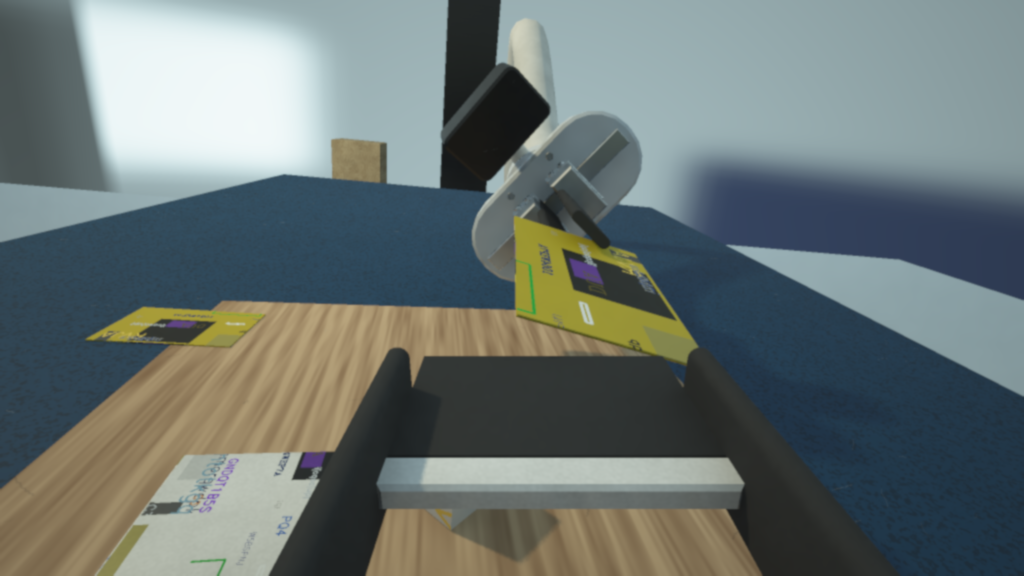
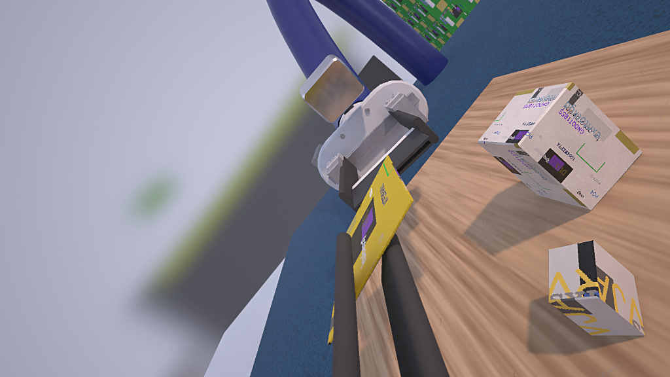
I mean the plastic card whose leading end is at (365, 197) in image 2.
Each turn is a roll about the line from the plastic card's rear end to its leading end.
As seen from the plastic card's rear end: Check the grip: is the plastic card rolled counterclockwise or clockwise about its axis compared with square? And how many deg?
clockwise, 26.4 deg

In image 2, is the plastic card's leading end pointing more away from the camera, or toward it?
away

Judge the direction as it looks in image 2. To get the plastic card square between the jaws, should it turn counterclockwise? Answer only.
yes

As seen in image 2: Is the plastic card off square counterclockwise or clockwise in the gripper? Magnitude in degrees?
clockwise, 26.4 deg
